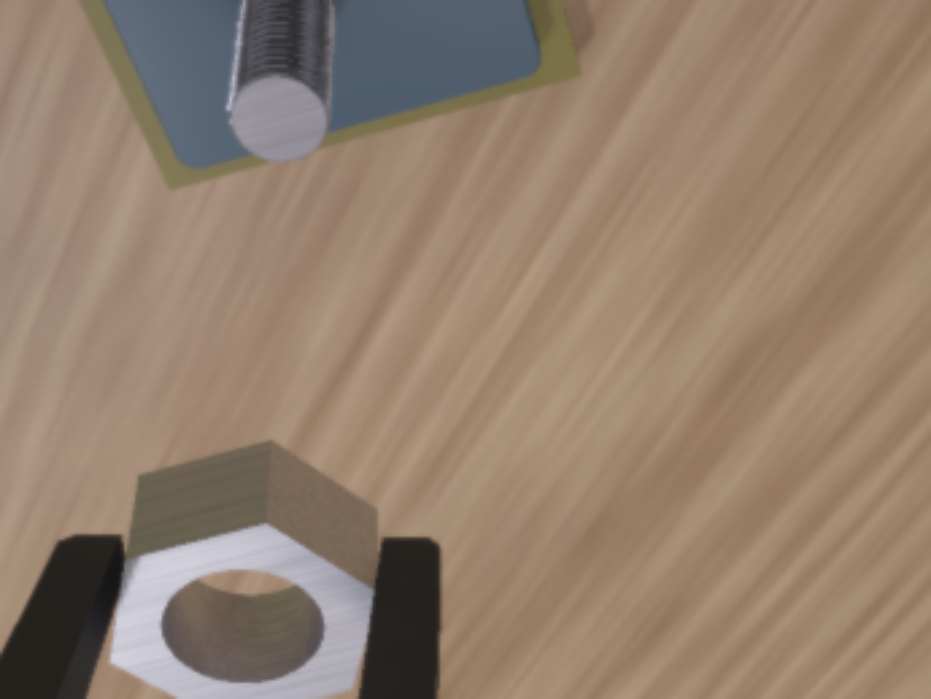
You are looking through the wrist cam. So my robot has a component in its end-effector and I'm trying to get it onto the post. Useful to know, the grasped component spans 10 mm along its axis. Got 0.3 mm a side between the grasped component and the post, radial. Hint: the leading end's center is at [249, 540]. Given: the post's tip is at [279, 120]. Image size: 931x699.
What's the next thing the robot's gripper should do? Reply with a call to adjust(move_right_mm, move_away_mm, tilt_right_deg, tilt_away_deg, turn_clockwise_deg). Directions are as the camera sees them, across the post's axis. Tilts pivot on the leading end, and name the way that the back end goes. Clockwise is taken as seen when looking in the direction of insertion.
adjust(-0.2, 0.4, 0, 0, 0)

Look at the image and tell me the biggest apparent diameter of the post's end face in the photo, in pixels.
100 px

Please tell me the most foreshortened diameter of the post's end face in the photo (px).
88 px

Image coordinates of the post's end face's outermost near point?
[282, 75]

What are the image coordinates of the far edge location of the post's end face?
[276, 163]

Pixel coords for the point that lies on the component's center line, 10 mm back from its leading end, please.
[243, 626]

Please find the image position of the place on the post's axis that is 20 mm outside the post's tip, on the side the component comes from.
[272, 209]

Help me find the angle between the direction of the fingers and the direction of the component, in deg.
8 degrees

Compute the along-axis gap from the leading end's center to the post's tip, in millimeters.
72.8 mm

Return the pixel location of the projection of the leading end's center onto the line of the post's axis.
[246, 543]

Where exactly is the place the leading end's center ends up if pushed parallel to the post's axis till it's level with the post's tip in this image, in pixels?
[281, 117]

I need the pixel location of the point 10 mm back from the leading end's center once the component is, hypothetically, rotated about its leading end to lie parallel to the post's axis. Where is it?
[242, 626]
